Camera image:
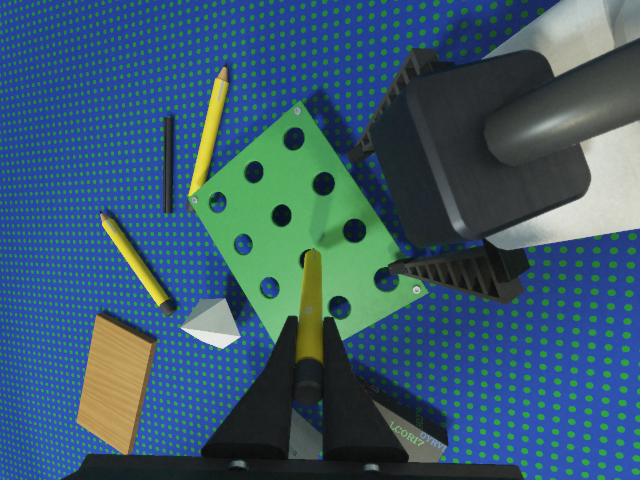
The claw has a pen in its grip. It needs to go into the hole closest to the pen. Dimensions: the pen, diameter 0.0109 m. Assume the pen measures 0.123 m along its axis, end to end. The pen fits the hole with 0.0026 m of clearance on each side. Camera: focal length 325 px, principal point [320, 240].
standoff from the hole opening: 3 mm
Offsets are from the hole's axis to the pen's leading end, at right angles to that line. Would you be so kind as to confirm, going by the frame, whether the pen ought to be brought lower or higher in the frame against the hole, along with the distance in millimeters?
Lower, 7 mm
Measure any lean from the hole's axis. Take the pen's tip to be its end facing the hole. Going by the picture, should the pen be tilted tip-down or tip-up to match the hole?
tip-down
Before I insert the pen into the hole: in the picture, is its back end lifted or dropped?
Dropped
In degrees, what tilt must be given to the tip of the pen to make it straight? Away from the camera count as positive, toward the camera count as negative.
-11°
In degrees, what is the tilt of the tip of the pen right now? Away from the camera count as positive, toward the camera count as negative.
+11°
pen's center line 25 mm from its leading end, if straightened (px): [300, 252]
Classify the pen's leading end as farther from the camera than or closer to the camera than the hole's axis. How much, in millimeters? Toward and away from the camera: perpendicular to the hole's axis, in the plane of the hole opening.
7 mm closer
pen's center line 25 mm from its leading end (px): [312, 264]
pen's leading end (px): [313, 248]
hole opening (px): [309, 260]
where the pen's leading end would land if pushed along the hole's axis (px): [315, 248]
